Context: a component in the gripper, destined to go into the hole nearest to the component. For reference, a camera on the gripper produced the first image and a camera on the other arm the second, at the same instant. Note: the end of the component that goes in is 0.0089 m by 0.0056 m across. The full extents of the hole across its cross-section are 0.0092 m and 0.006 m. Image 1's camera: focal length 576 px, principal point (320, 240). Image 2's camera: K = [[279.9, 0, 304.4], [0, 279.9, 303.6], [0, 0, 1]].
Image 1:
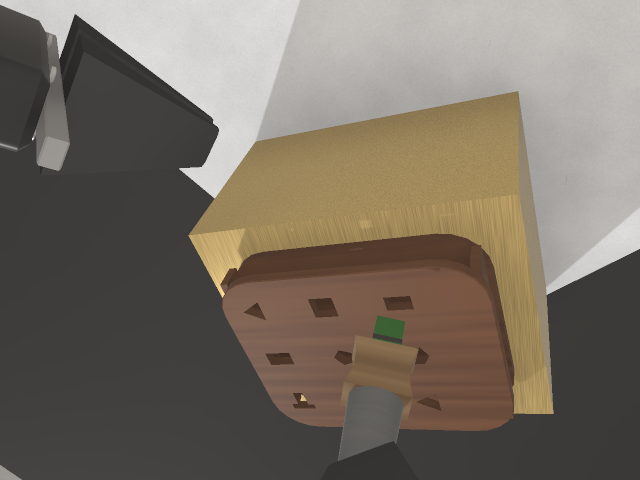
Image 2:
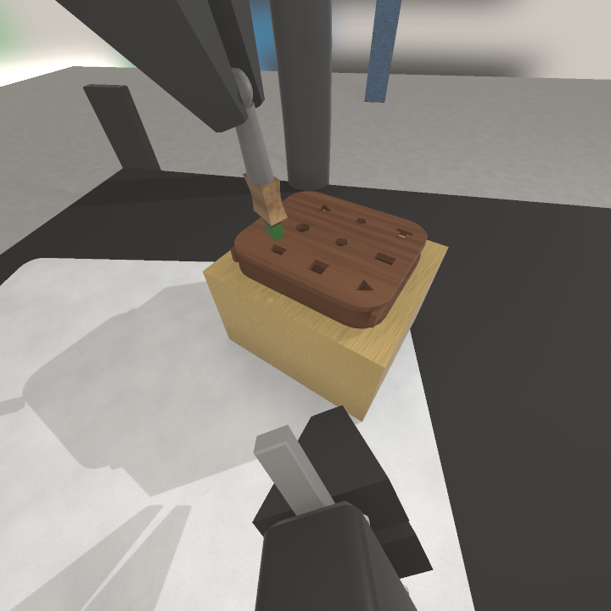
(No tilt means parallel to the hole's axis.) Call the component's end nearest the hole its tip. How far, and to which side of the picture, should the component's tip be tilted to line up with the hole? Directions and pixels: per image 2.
7° to the left
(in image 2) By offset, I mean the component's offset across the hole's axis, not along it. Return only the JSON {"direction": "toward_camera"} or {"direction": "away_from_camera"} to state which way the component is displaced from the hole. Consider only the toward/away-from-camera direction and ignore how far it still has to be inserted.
{"direction": "toward_camera"}
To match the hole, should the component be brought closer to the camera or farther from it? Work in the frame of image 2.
Farther
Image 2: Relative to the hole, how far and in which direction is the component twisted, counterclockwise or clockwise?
It's twisted 22° clockwise.
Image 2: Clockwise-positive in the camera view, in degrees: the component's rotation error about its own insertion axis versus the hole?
22°
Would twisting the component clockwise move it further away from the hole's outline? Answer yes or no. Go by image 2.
Yes
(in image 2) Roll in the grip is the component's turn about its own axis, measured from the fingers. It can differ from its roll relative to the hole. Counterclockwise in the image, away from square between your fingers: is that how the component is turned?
No
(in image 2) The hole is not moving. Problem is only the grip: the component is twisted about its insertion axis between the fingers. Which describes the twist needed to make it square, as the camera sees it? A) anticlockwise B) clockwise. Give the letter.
A
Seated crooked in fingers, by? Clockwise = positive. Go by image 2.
+32°
